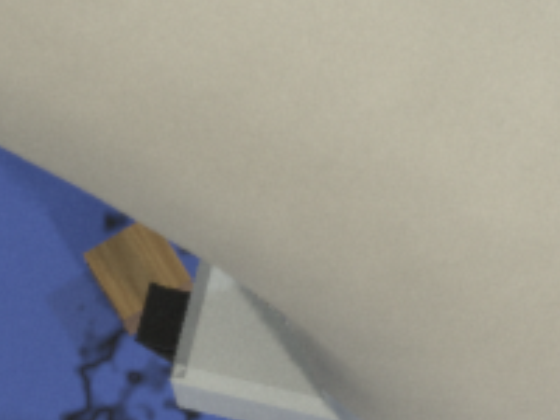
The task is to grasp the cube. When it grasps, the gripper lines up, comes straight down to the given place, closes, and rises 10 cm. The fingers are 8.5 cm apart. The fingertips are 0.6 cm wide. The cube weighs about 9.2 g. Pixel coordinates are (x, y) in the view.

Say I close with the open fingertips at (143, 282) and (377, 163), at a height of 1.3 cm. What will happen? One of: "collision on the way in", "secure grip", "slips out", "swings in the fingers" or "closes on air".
collision on the way in
